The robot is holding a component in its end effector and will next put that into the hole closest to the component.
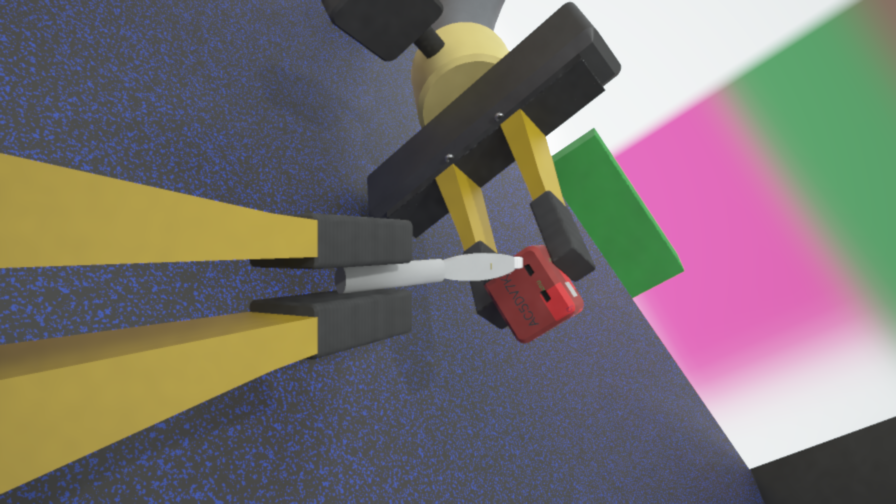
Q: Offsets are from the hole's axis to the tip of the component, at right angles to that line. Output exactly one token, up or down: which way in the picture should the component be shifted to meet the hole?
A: down
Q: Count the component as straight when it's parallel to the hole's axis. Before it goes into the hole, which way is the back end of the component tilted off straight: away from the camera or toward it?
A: The back end is tilted 8° away from the camera.
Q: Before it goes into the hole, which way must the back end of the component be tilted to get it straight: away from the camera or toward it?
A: The back end must be tilted 8° toward the camera.
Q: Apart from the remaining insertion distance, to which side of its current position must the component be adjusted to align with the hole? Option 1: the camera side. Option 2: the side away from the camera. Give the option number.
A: 1
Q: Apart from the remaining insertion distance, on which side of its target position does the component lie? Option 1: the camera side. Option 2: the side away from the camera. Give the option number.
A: 2
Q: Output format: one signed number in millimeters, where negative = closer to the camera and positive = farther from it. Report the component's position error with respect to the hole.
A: 1
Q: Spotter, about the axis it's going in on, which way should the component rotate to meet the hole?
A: Counterclockwise
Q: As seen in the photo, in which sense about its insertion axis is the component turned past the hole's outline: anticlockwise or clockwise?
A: clockwise
